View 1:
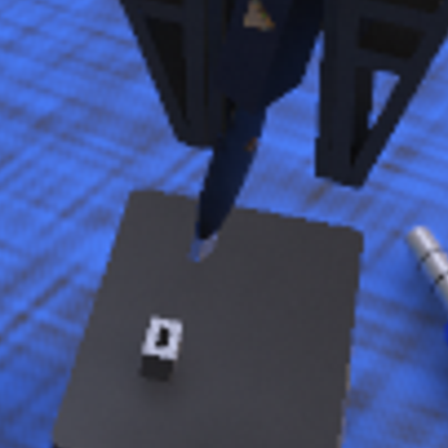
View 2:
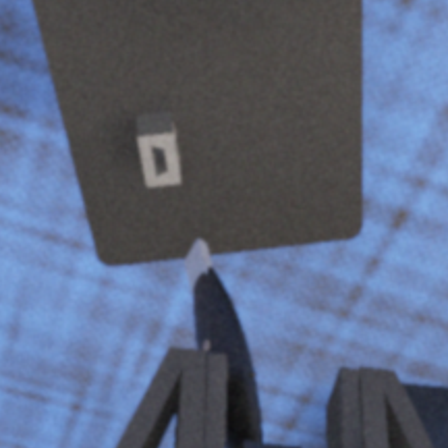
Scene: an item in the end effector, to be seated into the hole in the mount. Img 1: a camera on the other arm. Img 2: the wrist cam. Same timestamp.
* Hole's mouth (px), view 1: (163, 337)
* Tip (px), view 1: (201, 254)
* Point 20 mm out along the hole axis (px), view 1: (177, 236)
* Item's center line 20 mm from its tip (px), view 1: (232, 157)
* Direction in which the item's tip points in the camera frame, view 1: [-0.24, 0.71, 0.66]
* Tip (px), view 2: (195, 250)
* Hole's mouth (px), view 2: (159, 160)
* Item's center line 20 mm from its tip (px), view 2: (227, 373)
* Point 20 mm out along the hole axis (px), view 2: (164, 255)
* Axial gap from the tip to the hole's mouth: 18.4 mm
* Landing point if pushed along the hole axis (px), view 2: (188, 164)
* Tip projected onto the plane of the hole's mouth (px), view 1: (187, 347)
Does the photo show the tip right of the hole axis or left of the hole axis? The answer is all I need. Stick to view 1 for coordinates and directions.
Right
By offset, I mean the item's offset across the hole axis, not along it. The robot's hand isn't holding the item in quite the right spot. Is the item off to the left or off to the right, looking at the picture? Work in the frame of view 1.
It's off to the right.
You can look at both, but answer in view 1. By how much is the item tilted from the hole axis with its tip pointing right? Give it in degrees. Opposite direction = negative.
-6
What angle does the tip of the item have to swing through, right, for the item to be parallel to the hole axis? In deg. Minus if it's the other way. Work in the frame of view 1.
6
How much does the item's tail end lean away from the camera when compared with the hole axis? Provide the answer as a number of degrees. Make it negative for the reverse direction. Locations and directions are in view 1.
-8
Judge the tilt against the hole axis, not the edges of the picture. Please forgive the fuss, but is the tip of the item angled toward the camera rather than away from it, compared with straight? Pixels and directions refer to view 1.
No
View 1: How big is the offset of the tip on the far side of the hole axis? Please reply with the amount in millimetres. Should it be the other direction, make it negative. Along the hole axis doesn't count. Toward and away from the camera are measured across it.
-1.4
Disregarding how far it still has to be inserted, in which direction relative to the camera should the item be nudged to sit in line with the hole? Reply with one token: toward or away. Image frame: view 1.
away
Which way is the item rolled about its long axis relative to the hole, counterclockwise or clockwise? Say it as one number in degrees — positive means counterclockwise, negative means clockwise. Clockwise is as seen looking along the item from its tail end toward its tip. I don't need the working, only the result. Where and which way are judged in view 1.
-31
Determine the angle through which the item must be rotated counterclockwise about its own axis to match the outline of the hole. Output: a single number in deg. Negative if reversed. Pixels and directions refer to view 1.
31
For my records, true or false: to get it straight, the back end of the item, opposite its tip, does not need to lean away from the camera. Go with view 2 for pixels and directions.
True
